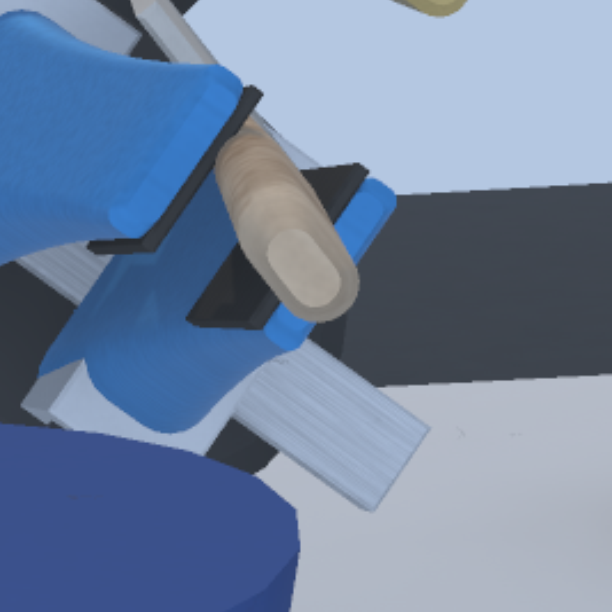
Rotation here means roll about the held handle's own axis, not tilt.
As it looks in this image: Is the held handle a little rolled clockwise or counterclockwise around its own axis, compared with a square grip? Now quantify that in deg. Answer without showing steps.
15 deg clockwise
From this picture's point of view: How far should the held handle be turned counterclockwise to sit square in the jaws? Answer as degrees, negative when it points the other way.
15
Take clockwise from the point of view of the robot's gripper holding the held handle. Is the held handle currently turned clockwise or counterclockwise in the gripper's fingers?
counterclockwise
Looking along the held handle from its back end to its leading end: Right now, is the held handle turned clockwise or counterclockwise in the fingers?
counterclockwise
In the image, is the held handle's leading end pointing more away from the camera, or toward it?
toward
